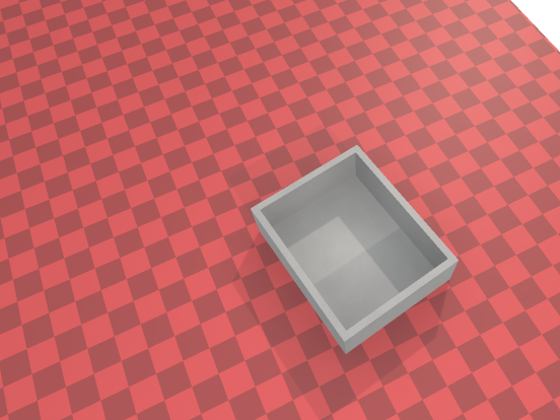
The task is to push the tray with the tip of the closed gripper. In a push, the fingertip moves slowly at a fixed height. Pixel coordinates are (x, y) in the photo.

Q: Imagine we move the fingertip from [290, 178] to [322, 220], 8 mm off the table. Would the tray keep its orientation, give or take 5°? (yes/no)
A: yes
